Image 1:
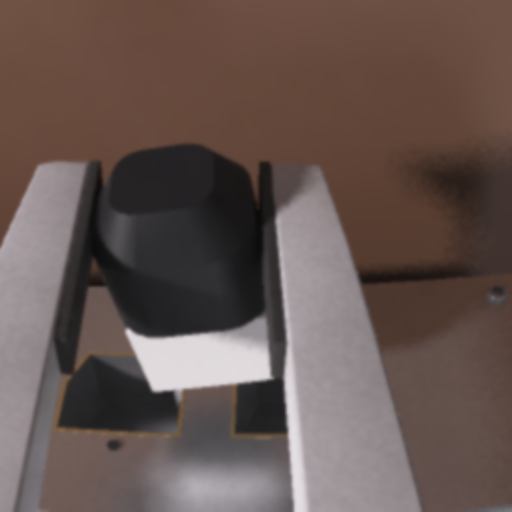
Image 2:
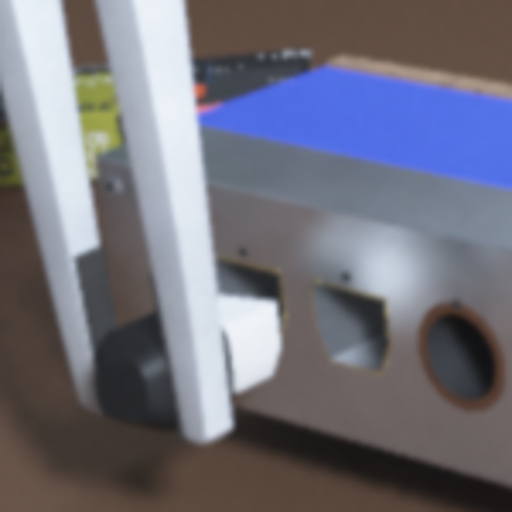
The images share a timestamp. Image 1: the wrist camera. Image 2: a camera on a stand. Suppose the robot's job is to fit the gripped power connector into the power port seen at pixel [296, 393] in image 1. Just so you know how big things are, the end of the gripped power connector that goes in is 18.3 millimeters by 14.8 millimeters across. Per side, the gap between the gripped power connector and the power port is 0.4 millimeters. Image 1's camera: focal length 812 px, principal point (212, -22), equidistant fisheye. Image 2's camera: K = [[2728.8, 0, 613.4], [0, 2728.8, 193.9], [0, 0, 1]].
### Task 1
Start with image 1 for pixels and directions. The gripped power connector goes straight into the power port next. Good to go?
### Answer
Not yet. Swing the gripped power connector's back end 7° right and 3° to the far side, pivoting on its tip. Twist it 3° clockwise, as seen from its back end. Shift the gripped power connector 11.8 mm right. Then slide it straight in.
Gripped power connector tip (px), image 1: (216, 345)
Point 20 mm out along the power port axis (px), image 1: (296, 314)
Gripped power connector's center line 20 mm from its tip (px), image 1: (187, 259)
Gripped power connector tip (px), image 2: (242, 334)
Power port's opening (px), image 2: (248, 301)
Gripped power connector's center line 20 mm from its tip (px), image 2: (174, 365)
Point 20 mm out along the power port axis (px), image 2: (174, 334)
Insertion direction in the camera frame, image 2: [0.61, -0.29, 0.73]
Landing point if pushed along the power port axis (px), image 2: (291, 311)
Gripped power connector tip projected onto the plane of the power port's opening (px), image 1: (221, 395)

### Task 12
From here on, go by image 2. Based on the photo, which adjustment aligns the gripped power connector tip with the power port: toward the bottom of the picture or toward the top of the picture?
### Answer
Up

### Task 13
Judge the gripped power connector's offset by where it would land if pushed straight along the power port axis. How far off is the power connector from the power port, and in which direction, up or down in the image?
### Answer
5.3 mm down
